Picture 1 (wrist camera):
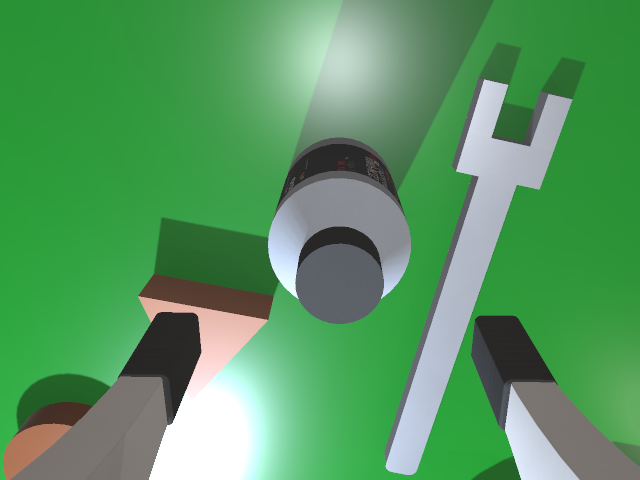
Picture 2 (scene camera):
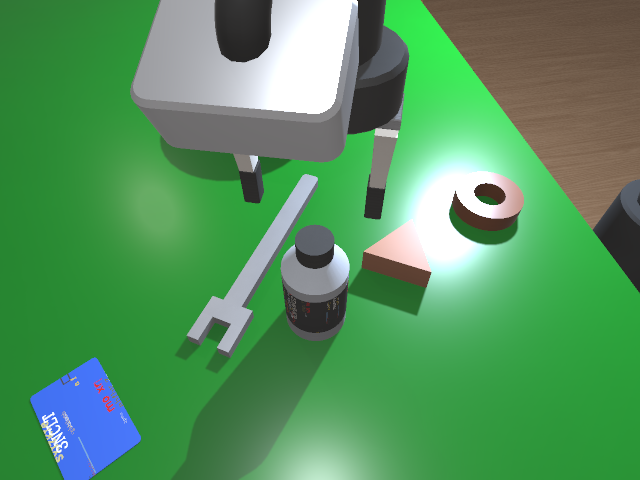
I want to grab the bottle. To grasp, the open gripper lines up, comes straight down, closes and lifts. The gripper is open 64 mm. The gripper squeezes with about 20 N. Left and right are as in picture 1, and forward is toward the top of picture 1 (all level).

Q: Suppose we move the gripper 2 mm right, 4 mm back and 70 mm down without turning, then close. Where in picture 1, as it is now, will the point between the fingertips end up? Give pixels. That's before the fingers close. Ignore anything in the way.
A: (342, 242)

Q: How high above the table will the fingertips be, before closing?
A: 81 mm

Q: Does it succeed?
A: Yes.

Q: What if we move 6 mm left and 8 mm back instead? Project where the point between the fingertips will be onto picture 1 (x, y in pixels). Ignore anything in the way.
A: (309, 363)

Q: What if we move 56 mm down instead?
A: (336, 247)

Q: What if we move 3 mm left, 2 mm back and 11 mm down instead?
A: (321, 320)
